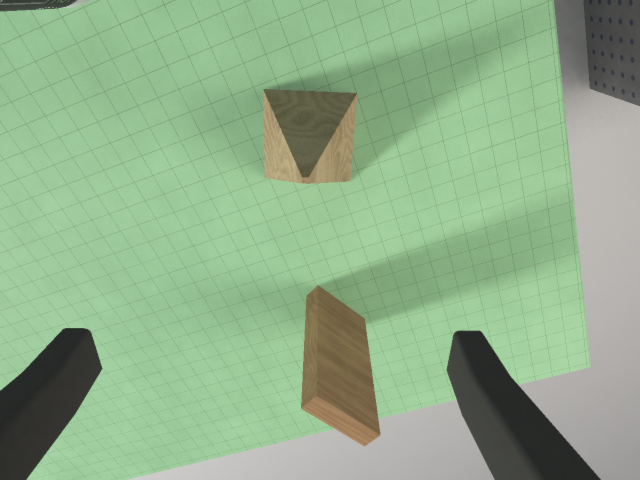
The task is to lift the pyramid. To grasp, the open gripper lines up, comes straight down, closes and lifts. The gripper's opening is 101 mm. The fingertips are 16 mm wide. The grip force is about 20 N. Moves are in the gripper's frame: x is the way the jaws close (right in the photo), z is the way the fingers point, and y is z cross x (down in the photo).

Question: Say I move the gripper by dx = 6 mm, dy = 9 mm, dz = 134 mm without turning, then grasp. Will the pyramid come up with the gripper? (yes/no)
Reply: no
